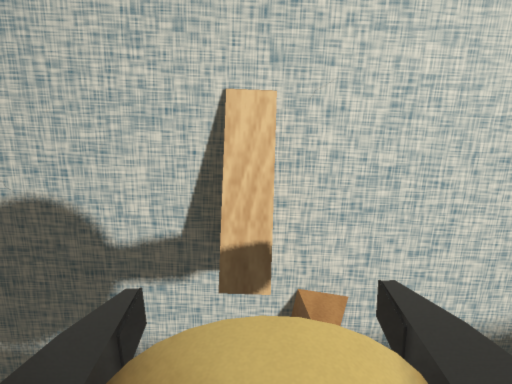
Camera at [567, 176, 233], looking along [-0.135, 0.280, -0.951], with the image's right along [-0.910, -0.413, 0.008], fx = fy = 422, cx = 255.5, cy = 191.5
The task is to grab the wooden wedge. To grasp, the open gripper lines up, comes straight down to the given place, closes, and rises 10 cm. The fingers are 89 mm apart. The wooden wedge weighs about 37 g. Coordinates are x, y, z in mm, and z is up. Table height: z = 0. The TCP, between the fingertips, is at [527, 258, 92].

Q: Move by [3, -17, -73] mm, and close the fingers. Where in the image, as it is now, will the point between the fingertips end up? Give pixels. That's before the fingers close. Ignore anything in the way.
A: [267, 198]

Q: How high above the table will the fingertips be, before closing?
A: 19 mm

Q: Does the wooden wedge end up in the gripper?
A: Yes
